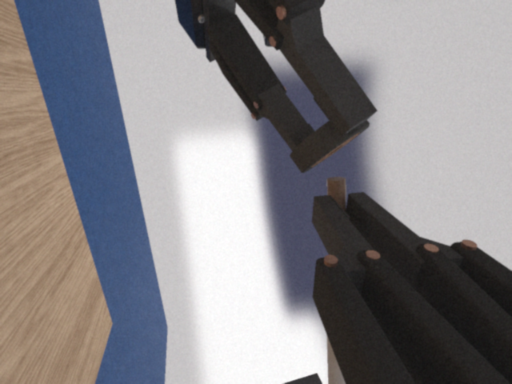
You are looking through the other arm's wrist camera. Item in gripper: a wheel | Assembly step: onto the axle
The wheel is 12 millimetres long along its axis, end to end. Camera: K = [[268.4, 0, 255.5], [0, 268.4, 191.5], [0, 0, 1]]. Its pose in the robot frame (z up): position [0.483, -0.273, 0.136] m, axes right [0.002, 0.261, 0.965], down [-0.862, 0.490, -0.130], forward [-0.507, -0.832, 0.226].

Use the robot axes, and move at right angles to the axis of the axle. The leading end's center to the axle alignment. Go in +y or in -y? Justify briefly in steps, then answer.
Move right ≈ 0.4 mm, along [0.16, 0.48, 0.86]
Move away from the camera ≈ -4.9 mm, along [-0.25, -0.83, 0.51]
y: 0.4 × 0.48 + -4.9 × -0.83 = 4.3 mm
So: +y
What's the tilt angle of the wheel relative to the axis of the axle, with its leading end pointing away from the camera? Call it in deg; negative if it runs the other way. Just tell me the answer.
-10
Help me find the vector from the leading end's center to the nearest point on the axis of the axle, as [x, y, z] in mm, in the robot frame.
[1.3, 4.2, -2.2]
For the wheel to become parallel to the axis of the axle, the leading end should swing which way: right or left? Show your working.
Leading end at (335, 150)
10 mm back along its center line: (323, 135)
If it were straight, that would be at (334, 131)
The difference has a component of 10.9 px left
At about 1.96 px/mm, that's 10.9 / 1.96 = 5.6 mm
Its rear end leans asin(5.6 / 10) = 34° that way, so its leading end points right
So: left
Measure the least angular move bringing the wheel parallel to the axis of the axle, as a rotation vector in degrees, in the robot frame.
[-7, -24, 25]
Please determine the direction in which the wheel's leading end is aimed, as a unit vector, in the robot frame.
[-0.66, 0.63, 0.42]
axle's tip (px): (336, 178)
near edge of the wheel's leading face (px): (331, 150)
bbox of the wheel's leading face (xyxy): [302, 124, 370, 173]
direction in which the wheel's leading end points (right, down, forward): [0.56, 0.82, -0.09]
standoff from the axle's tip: 14.2 mm
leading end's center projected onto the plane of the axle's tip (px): (335, 176)
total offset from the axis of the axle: 4.9 mm
